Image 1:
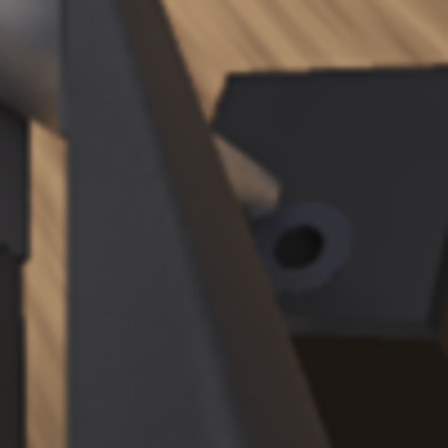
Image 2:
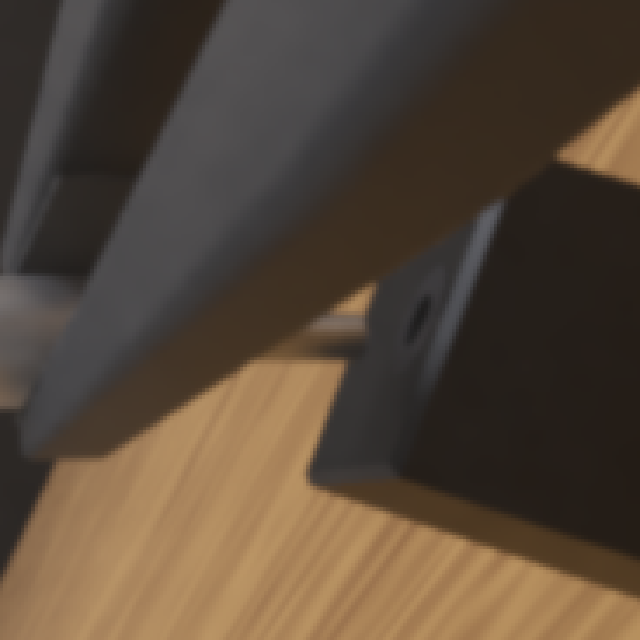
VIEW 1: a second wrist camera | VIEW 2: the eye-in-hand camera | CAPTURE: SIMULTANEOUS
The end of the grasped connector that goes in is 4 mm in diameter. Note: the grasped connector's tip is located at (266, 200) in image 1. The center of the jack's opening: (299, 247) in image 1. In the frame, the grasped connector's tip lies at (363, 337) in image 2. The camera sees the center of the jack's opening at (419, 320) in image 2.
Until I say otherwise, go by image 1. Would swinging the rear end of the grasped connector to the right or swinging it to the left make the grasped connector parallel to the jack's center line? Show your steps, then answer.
Tip at (266, 200)
20 mm back along its center line: (95, 81)
If it were straight, that would be at (174, 36)
The difference has a component of 91.7 px to the left
At about 12.34 px/mm, that's 91.7 / 12.34 = 7.4 mm
Its rear end leans asin(7.4 / 20) = 22° that way, so its tip points to the right
=> Right
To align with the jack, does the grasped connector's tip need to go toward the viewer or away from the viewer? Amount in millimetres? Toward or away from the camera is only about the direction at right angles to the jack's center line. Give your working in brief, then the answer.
Image 1: tip at (266, 200), jack at (299, 247)
Image 2: tip at (363, 337), jack at (419, 320)
Let g be the gap along the axis, d the offset away from image 1's camera, and s the offset to the right in image 1
s ≈ -0.4 mm
In image 1 it looks 4.5 mm out along the axis: 0.7 g + 0.71 d = 4.5
In image 2 it looks 3.5 mm out along the axis: 0.97 g + 0.15 d + 0.18 s = 3.5
Solving: g = 3.2 mm, d = 3.2 mm
=> 3.2 mm toward
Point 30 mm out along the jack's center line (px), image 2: (68, 204)
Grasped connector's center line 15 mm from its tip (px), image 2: (185, 339)
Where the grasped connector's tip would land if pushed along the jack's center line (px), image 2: (400, 349)
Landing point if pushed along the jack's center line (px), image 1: (280, 225)
